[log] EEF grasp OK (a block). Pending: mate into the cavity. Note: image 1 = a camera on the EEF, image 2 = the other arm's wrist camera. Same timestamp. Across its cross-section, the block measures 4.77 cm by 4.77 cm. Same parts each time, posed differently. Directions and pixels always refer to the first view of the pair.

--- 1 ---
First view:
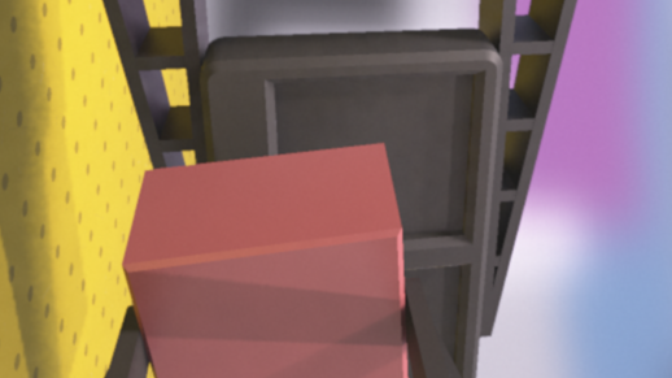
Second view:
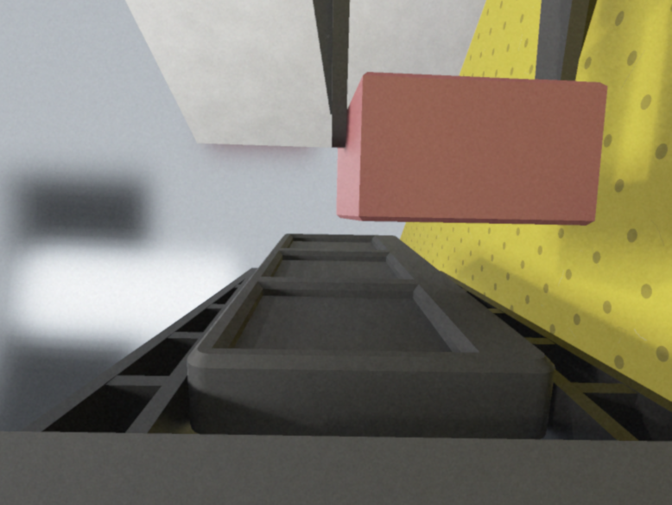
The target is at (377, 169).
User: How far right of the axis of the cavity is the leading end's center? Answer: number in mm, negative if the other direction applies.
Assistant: -24.3
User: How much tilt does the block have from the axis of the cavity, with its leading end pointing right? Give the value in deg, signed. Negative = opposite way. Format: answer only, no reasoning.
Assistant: 1
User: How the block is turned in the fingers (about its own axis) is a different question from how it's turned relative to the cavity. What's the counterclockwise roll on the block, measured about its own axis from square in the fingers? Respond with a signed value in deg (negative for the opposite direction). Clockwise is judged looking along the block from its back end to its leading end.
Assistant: 4
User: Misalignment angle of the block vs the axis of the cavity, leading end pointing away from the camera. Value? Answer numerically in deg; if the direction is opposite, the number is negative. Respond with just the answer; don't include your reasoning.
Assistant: -4
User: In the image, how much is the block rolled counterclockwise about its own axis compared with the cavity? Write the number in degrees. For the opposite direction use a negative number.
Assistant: 4

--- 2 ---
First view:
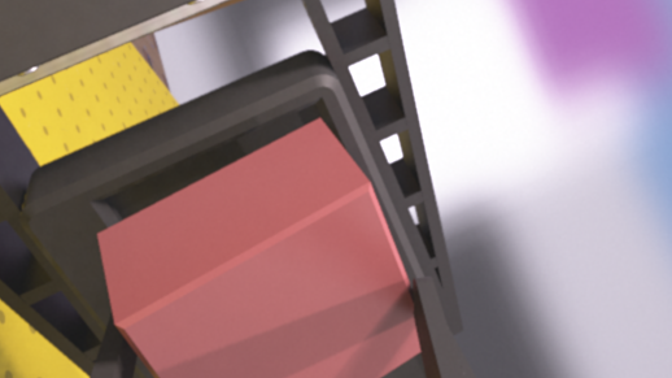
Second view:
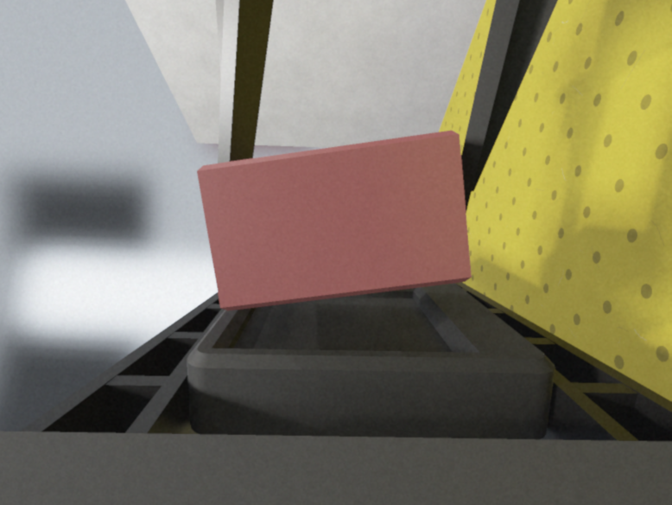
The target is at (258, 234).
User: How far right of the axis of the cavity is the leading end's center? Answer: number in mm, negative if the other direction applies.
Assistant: -1.2
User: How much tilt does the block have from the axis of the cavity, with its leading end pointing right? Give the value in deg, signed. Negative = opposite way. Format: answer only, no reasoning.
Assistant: -9
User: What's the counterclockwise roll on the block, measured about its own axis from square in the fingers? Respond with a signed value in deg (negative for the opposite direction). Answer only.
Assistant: 18
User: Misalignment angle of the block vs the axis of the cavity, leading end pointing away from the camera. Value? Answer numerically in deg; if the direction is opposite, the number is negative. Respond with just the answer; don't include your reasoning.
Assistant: -1
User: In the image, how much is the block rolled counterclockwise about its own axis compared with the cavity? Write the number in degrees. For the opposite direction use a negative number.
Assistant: -2

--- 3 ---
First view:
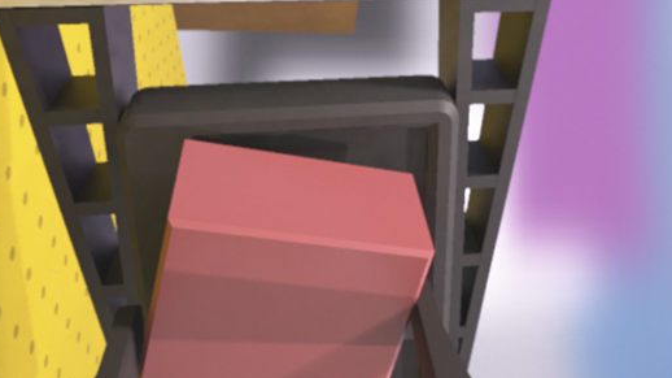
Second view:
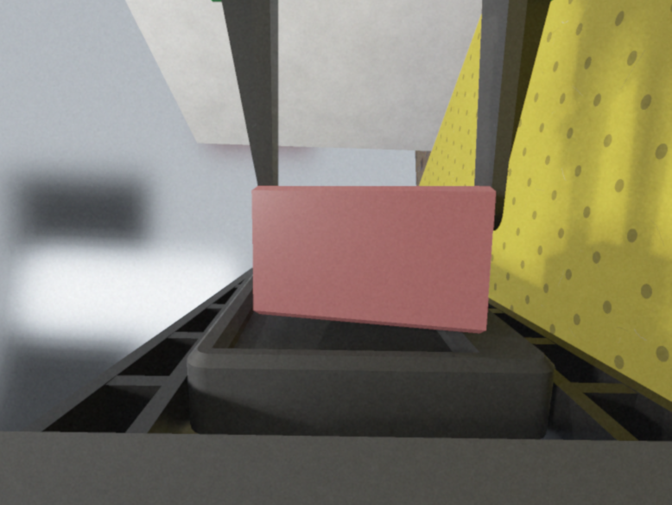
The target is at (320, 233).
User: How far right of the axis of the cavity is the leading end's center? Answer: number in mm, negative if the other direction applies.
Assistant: -9.2
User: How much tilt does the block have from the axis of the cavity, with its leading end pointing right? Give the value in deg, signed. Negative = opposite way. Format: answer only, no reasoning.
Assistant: 0
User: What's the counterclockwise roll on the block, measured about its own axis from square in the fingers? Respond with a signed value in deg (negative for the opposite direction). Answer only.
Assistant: -15
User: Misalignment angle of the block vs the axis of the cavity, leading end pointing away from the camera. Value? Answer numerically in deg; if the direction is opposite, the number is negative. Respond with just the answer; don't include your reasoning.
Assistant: -3
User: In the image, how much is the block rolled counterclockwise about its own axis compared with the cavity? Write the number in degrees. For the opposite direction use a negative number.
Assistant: -15

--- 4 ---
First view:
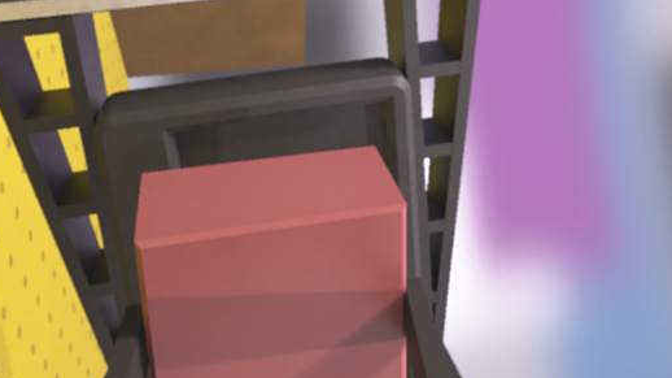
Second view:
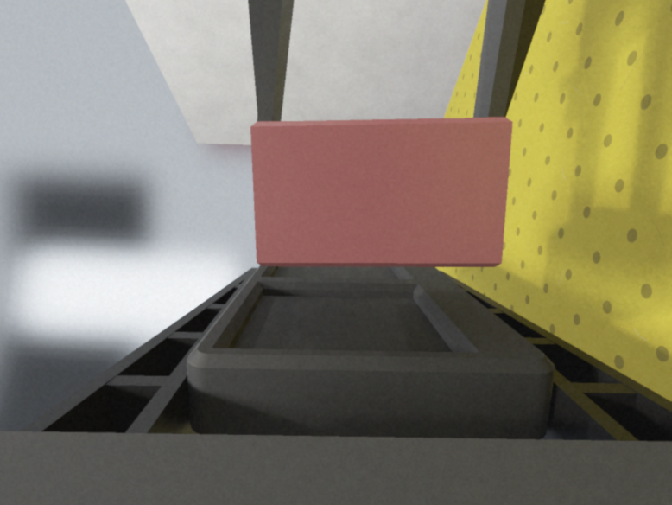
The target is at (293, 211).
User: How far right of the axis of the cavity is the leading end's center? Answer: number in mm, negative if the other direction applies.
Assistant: -7.2
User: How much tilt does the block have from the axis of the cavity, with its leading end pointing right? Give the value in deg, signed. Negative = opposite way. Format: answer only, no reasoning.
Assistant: -2
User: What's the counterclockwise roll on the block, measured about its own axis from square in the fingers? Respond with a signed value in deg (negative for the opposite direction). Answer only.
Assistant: 0
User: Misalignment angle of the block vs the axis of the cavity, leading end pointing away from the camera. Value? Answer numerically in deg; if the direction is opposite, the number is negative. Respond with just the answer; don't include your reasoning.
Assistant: 0
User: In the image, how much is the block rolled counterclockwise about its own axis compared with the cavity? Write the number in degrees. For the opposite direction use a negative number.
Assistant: -3

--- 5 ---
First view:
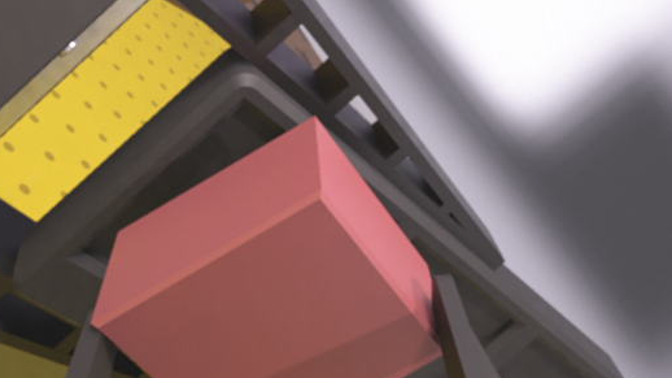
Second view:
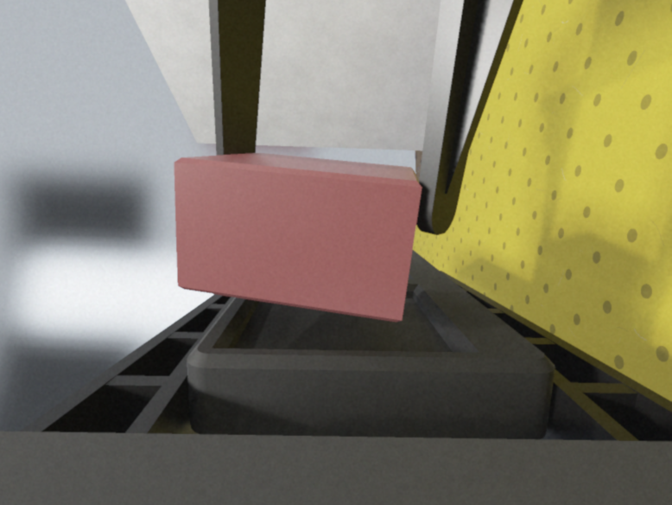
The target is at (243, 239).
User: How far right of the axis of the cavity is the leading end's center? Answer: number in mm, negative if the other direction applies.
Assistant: 7.9
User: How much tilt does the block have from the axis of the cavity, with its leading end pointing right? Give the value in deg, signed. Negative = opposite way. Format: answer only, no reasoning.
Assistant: 7
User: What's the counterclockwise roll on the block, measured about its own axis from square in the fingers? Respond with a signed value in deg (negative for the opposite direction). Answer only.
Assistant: 31
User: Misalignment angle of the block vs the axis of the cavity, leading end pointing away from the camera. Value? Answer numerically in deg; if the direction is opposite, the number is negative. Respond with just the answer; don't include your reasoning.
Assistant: 2
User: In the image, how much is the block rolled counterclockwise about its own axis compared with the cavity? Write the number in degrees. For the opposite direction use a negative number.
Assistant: -10
